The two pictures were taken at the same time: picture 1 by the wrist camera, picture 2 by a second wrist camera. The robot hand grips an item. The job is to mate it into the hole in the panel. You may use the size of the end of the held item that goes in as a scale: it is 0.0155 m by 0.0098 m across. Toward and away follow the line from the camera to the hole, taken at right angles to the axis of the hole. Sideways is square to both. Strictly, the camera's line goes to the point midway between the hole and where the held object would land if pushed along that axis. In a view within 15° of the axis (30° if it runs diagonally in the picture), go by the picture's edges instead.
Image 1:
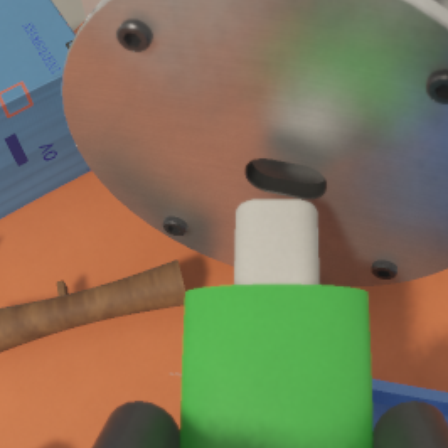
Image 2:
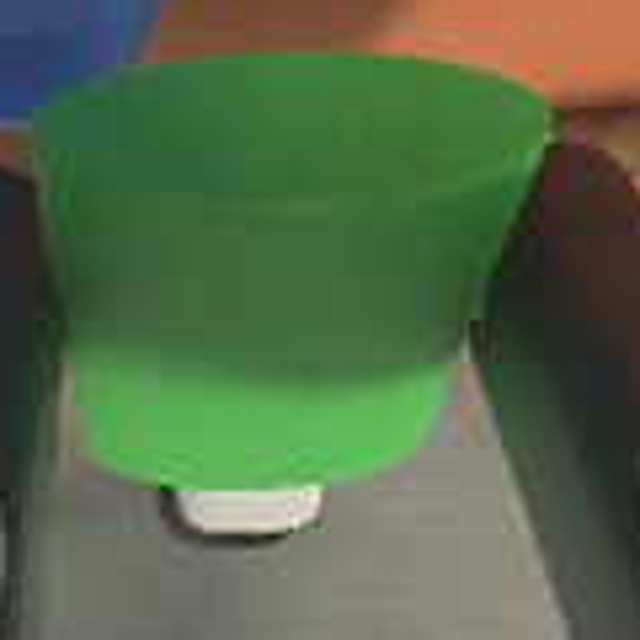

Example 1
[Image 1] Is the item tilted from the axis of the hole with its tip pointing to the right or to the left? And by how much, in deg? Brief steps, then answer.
Tip at (276, 210)
30 mm back along its center line: (276, 366)
If it were straight, that would be at (235, 354)
The difference has a component of 43.3 px to the right
At about 5.84 px/mm, that's 43.3 / 5.84 = 7.4 mm
Its rear end leans asin(7.4 / 30) = 14° that way, so its tip points to the left
=> 14 degrees left

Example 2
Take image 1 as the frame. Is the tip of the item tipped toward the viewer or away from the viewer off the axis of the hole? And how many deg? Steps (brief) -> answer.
If it were straight, the item would be seen about 56° from end-on
It's seen about 64° from end-on
Its rear end leans 64 - 56 = 8° away from the viewer, so its tip points toward the viewer
=> 8 degrees toward
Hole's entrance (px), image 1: (285, 179)
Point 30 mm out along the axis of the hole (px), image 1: (247, 313)
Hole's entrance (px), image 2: (228, 495)
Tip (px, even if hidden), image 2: (247, 487)
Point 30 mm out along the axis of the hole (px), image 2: (311, 453)
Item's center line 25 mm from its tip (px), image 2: (257, 407)
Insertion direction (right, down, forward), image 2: [-0.22, 0.37, 0.90]
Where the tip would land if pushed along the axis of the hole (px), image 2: (228, 496)
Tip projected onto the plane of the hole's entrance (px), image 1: (285, 179)
